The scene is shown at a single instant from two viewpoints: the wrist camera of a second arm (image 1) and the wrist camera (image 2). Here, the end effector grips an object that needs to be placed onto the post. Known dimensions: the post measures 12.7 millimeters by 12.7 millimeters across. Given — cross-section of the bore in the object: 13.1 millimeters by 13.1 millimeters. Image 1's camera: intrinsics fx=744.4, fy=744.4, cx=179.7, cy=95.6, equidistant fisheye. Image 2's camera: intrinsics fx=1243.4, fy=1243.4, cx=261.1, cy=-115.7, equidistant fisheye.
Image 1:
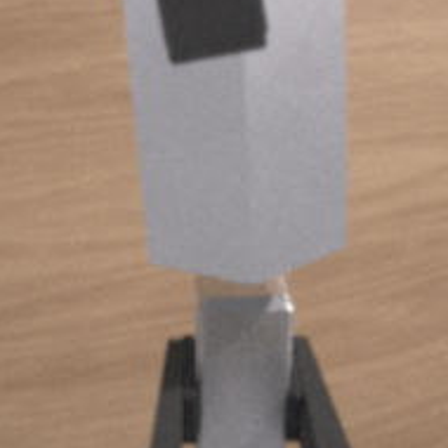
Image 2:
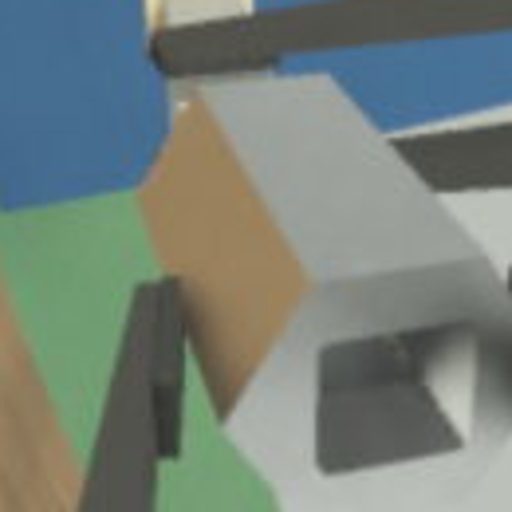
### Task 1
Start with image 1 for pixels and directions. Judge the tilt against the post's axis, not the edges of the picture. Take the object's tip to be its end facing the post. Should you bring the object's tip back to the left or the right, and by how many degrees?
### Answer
The left, 3.6°

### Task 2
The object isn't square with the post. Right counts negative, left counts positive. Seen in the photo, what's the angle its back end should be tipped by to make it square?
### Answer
-3.6°

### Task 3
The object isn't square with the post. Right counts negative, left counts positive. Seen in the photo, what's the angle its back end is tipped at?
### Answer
3.6°

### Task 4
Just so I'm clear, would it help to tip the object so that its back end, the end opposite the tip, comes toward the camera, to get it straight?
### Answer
No

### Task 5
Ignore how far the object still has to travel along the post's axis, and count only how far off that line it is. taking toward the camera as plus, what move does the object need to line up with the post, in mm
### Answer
-2.8 mm

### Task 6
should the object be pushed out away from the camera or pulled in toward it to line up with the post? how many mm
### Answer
pushed out away from the camera, 2.8 mm

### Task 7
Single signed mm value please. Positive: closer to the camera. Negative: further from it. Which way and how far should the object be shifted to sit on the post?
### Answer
-2.8
